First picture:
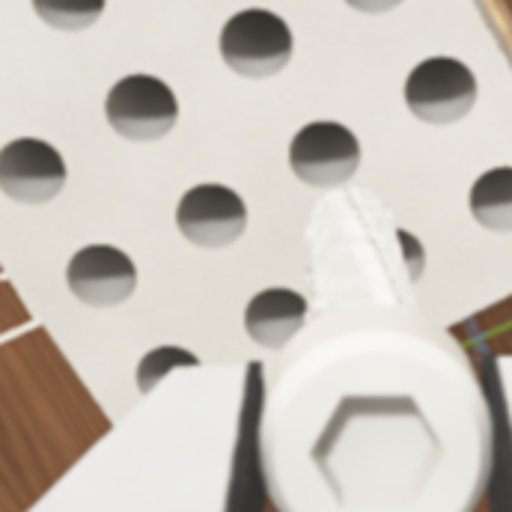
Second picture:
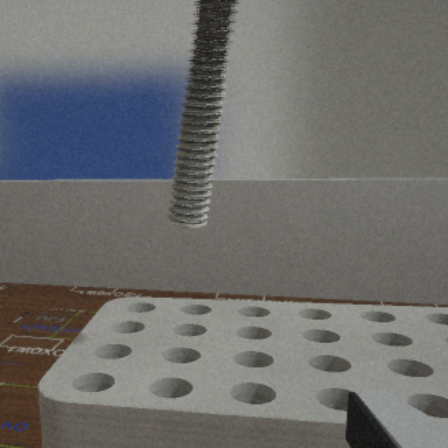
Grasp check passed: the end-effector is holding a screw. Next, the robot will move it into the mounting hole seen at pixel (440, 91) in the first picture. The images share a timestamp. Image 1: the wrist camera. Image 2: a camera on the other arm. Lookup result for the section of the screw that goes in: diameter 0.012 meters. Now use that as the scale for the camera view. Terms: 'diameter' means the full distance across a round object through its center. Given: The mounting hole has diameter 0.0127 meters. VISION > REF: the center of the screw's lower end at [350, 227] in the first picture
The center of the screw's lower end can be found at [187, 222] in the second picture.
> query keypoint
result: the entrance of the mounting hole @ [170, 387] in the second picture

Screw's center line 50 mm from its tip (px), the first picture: [364, 341]
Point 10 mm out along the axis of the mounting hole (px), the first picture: [445, 110]
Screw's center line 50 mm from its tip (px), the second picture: [211, 40]
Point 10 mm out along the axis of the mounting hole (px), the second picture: [170, 354]
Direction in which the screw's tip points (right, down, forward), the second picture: [-0.09, 0.93, 0.36]
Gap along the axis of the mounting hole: 45 mm
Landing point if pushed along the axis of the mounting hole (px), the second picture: [188, 364]
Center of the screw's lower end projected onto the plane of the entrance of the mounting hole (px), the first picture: [350, 120]
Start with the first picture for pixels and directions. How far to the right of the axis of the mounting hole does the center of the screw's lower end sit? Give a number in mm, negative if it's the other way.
-16
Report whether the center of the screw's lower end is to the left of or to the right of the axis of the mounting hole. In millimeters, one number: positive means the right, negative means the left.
-16
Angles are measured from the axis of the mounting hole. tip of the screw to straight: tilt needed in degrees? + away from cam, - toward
-11°
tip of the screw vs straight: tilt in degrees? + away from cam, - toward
+11°
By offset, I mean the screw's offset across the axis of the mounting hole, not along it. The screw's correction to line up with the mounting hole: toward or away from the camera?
Toward
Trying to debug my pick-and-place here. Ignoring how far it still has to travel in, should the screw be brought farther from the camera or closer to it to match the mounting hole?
Closer
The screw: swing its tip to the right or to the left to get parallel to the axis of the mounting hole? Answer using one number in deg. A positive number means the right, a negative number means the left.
+3
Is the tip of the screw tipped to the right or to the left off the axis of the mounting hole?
Left
